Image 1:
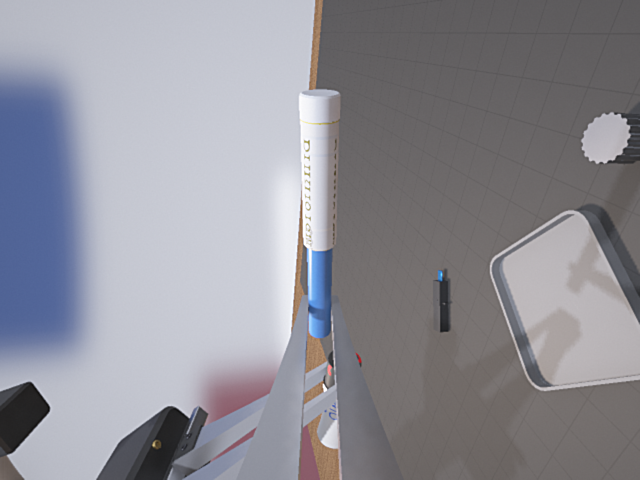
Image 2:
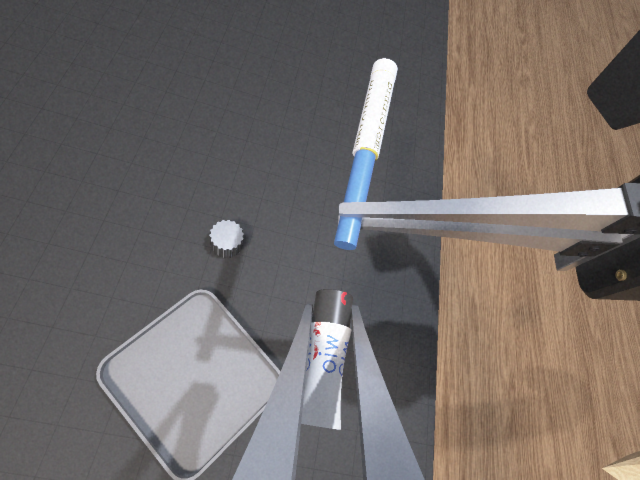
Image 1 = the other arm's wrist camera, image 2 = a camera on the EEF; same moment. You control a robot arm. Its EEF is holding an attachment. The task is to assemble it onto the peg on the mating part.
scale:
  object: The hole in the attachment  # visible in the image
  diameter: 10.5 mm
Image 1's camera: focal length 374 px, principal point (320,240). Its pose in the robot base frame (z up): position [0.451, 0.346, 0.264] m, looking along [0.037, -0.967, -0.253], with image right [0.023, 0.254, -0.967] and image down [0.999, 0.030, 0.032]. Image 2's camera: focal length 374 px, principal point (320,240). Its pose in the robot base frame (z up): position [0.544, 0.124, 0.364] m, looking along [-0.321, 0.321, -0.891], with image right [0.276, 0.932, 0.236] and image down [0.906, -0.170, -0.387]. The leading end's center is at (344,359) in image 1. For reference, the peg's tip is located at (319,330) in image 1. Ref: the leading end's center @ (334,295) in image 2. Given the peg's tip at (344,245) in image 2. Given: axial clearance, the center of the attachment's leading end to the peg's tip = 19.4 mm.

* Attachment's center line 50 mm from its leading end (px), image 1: (334,430)
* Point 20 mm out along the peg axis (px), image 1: (319,360)
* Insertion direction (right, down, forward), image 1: [0.00, -0.85, -0.52]
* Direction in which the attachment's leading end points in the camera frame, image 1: [0.08, -0.89, -0.44]
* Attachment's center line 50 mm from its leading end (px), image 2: (318,419)
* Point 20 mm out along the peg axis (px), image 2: (334,290)
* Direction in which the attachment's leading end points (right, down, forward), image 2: [0.14, -0.90, 0.42]
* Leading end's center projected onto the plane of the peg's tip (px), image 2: (343,254)
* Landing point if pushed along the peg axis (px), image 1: (346,330)
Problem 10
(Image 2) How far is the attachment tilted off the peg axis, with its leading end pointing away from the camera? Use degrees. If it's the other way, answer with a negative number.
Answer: 5
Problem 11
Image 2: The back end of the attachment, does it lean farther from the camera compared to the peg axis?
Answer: No
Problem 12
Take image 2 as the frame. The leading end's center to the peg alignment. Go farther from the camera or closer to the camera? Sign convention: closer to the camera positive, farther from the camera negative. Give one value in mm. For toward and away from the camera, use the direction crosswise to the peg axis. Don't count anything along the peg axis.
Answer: 11.8
